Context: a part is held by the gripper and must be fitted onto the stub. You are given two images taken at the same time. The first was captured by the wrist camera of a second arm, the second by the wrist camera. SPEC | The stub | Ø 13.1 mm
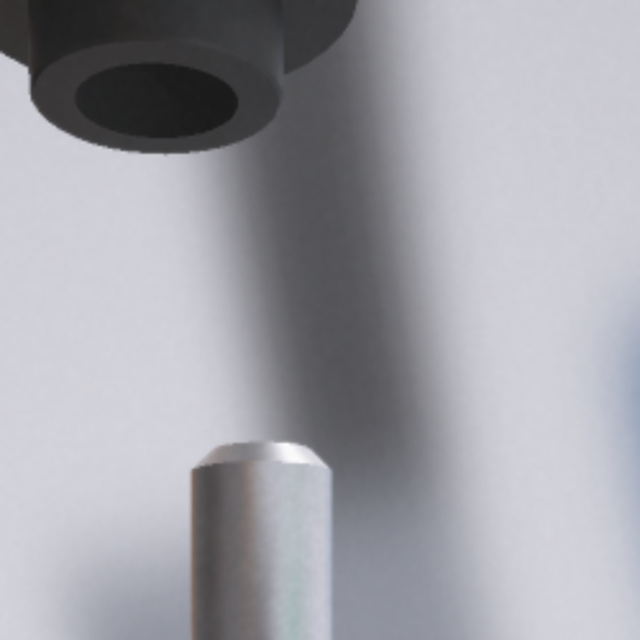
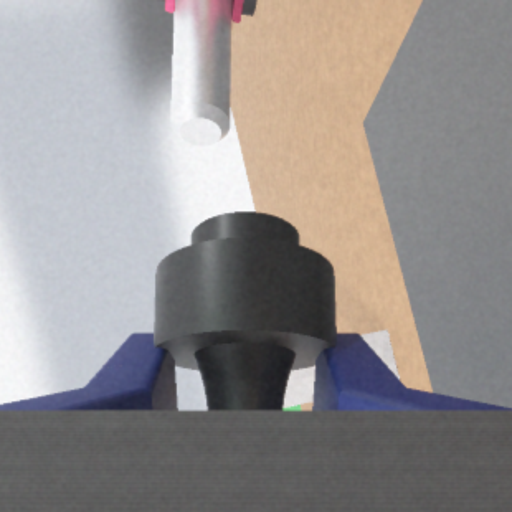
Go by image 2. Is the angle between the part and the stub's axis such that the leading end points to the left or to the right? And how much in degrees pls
0°
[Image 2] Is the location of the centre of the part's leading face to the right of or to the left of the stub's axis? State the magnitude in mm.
Right, 9.7 mm
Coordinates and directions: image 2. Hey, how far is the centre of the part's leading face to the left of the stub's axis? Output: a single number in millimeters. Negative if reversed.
-9.7
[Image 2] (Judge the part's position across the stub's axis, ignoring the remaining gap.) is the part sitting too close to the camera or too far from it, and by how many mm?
too close to the camera, 6.5 mm
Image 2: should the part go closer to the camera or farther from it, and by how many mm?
farther from the camera, 6.5 mm
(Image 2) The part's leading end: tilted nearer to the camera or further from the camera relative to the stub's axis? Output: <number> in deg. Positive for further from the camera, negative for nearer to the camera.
0
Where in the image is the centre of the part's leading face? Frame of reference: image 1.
(157,103)
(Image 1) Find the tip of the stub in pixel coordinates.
(261,450)
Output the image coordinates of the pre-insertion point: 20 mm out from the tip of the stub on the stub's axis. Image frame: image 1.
(261,230)
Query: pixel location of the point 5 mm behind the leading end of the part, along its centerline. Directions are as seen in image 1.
(156,42)
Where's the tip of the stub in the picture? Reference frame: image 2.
(200,132)
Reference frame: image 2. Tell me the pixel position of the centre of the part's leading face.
(245,239)
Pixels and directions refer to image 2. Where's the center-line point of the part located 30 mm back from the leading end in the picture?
(245,388)
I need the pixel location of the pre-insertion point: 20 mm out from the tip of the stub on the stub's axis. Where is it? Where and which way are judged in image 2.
(198,216)
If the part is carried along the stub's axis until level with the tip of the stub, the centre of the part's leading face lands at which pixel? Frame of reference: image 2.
(246,113)
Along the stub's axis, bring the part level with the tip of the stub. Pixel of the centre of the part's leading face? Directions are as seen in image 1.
(158,435)
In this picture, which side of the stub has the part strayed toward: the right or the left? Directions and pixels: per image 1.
It has strayed toward the left.
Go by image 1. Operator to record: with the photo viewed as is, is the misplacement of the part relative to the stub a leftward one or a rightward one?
Leftward
